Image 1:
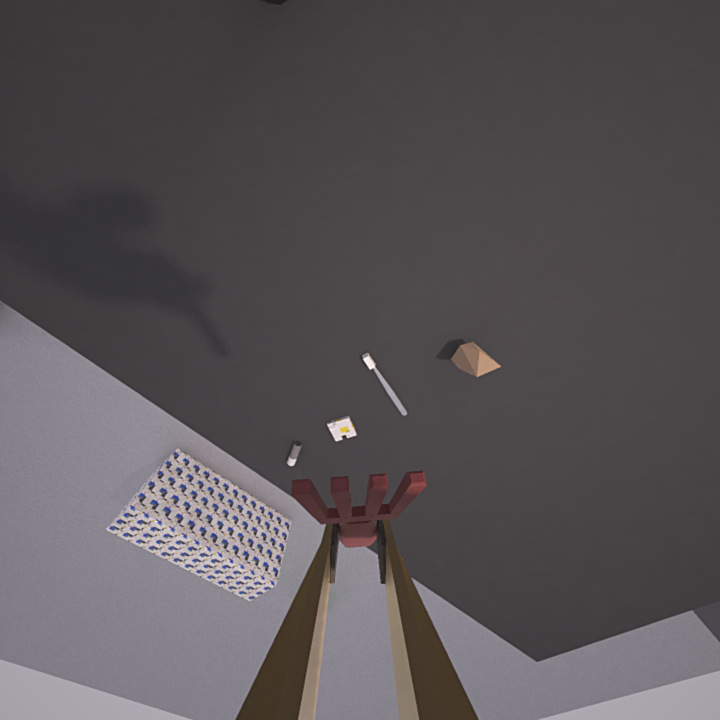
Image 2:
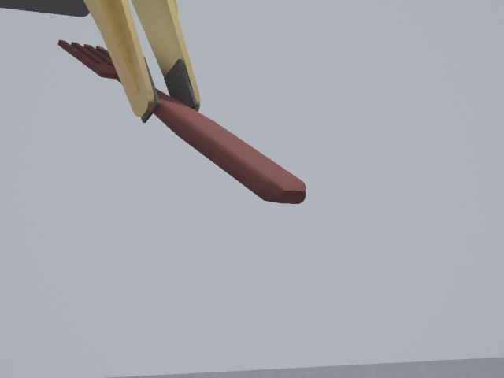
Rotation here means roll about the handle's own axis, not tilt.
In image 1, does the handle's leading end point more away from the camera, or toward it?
Away

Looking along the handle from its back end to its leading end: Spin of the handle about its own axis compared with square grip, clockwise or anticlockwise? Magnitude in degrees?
Anticlockwise, 5°

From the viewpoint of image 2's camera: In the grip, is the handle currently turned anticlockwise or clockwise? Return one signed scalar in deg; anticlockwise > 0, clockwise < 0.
-5
